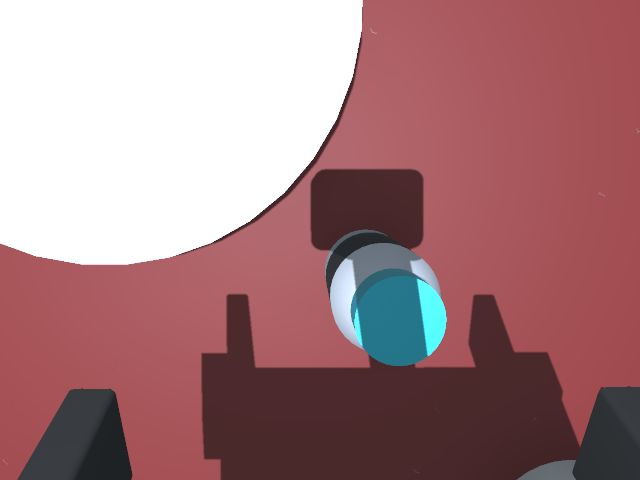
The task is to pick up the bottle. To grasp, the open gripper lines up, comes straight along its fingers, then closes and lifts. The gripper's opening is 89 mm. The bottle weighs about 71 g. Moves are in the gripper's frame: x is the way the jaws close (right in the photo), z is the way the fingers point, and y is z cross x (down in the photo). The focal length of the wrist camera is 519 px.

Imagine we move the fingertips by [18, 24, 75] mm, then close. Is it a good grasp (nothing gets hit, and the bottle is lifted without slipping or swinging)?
Yes.

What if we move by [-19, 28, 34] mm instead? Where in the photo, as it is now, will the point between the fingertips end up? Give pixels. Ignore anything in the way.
[271, 409]

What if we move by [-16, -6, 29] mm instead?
[283, 318]

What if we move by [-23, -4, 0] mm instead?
[236, 412]
